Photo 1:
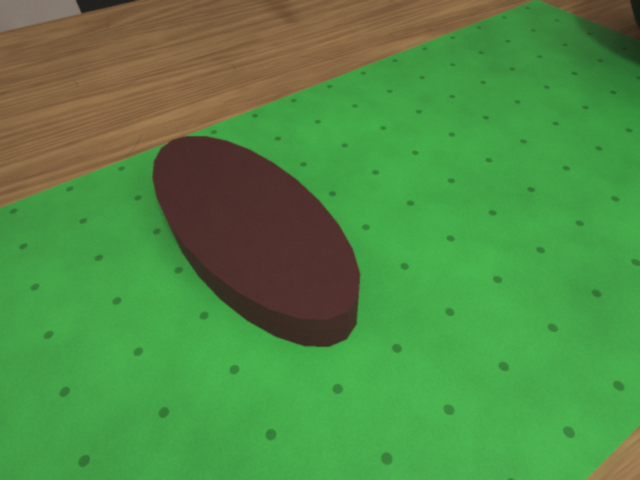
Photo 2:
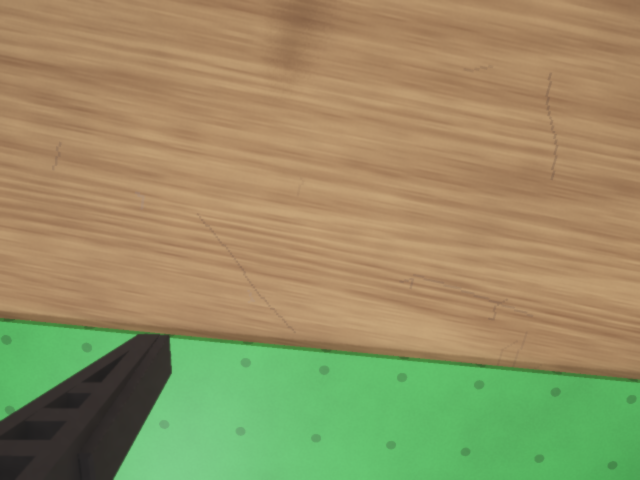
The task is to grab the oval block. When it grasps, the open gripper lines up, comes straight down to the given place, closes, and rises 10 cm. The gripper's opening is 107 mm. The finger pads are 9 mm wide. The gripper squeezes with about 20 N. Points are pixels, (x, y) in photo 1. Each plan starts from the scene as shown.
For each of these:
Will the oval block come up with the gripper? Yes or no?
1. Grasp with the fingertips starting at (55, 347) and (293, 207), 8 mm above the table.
No
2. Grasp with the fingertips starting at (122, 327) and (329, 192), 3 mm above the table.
Yes
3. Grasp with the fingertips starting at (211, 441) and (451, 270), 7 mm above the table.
No
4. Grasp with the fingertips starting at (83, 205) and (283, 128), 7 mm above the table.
No
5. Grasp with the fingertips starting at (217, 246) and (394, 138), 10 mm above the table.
No
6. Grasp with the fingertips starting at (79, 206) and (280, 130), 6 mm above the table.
No
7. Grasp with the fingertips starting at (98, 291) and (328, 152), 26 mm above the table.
No
